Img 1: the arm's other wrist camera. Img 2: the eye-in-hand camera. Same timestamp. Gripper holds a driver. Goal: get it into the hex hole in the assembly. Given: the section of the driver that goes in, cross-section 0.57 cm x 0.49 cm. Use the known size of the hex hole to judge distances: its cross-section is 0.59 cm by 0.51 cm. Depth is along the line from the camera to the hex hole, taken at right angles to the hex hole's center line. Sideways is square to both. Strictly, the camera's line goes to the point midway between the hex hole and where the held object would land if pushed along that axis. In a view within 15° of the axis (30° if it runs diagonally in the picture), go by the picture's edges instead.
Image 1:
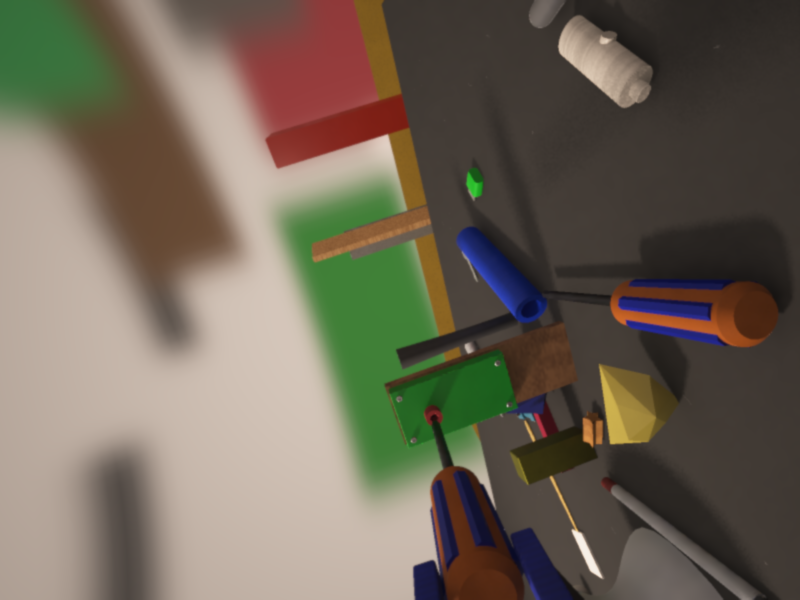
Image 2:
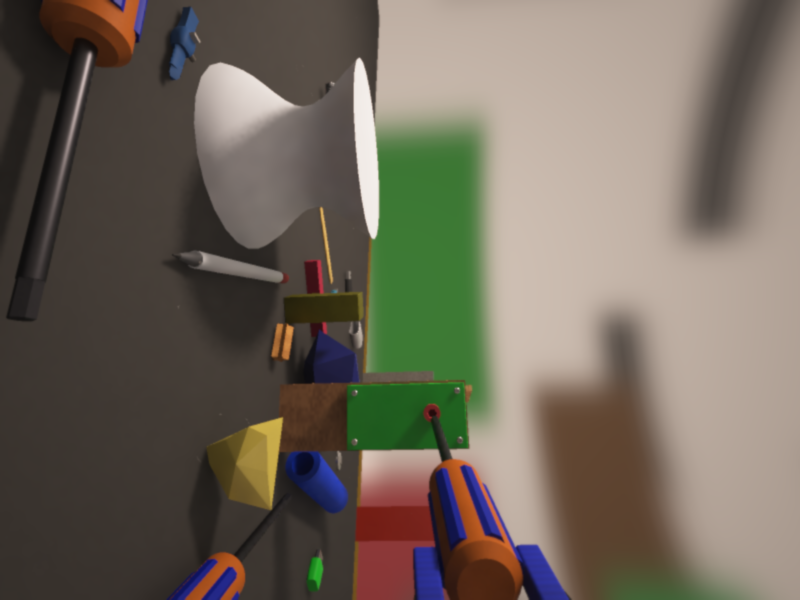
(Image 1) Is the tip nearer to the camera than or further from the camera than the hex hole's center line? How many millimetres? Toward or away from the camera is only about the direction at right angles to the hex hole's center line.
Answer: Nearer, 3.1 mm

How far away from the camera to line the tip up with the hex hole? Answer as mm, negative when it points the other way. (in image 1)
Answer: 3.1

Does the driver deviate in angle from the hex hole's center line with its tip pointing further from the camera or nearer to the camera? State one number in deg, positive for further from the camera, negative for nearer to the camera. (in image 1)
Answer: 12

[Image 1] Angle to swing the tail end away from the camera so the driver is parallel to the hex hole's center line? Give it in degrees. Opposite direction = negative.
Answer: 12

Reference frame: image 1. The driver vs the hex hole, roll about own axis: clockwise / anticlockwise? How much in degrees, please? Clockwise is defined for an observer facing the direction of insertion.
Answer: Can't tell exactly from this view: somewhere between 5° clockwise and 24° anticlockwise. A closer look or another angle would help.

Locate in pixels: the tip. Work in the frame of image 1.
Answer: [435, 424]

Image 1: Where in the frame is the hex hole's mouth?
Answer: [434, 418]

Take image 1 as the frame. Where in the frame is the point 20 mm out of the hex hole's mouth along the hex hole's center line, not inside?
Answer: [441, 433]

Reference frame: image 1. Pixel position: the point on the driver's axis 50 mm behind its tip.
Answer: [445, 456]

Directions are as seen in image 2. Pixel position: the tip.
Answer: [434, 419]

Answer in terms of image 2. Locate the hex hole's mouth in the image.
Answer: [432, 413]

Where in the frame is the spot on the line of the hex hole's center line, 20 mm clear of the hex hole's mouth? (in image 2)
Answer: [432, 416]

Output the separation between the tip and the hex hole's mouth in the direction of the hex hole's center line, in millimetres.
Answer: 12.4 mm

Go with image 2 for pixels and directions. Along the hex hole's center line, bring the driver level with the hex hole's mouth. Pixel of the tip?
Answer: [434, 417]

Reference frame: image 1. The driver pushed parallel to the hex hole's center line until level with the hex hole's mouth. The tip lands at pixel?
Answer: [431, 415]
